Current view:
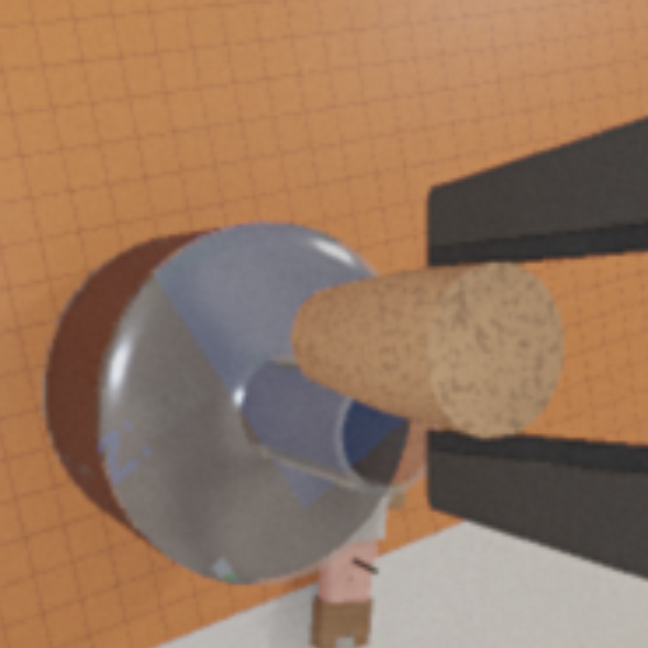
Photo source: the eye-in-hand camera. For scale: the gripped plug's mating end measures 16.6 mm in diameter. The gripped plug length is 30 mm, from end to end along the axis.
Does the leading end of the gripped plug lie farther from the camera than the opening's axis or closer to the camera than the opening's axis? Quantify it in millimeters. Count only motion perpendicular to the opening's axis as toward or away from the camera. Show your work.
Leading end at (334, 336), opening at (389, 432)
Gap along the axis ≈ 12.6 mm
Pushed straight in, it lands at (286, 332)
Its miss has a component of 118.1 px closer to the camera
Scale that way ≈ 5.69 px/mm
Offset = 118.1 / 5.69 = 20.8 mm
Final answer: closer, 20.8 mm

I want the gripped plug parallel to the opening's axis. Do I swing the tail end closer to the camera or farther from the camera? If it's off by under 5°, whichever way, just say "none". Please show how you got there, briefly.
If it were straight, the gripped plug would be seen about 33° from end-on
It's seen about 33° from end-on
Its tail end leans 33 - 33 = 0°
Final answer: none
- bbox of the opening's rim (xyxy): [342, 376, 434, 487]
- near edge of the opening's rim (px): (343, 425)
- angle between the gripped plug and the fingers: 13°
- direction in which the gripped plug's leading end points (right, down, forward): [-0.42, -0.06, 0.91]
